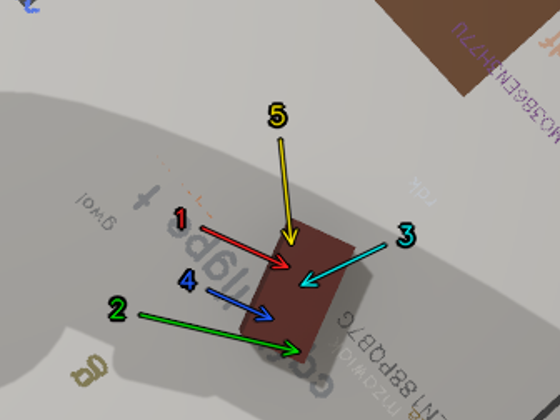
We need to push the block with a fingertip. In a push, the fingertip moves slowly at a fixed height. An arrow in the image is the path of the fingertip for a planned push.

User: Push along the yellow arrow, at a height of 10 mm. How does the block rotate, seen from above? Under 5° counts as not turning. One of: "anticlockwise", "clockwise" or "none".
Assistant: none
